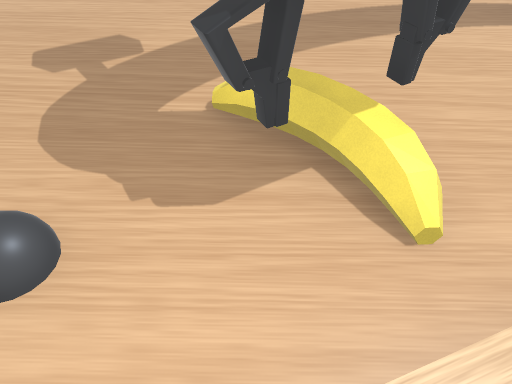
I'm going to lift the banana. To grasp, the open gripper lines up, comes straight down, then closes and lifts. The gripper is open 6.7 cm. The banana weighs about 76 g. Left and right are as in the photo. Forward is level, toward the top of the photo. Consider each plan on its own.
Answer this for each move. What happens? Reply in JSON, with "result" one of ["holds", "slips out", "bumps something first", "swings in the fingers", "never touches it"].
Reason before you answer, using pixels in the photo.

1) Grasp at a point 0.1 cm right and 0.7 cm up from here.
Open fingertips: [285, 102] and [399, 67]
Their height above the table: 3.5 cm
Way in: clear.
Between the pads: nothing. They close 0.6 cm short of it.
Answer: {"result": "never touches it"}

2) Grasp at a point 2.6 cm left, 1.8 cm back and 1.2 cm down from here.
Open fingertips: [222, 161] and [344, 119]
Their height above the table: 1.6 cm
Way in: a finger hits the banana at [344, 93].
Answer: {"result": "bumps something first"}

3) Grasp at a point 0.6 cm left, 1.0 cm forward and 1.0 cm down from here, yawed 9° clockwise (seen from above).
Open fingertips: [262, 116] and [380, 92]
Their height above the table: 1.8 cm
Way in: clear.
The fingers overlap it by 1.1 cm from their tips.
They meet a corner or a slope.
That's too steep for friction to hold.
Answer: {"result": "slips out"}

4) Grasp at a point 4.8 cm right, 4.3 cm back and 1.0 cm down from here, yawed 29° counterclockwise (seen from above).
Open fingertips: [446, 224] and [480, 134]
Their height above the table: 1.7 cm
Way in: clear.
Between the pads: nothing. They close 0.3 cm to the side of it.
Answer: {"result": "never touches it"}
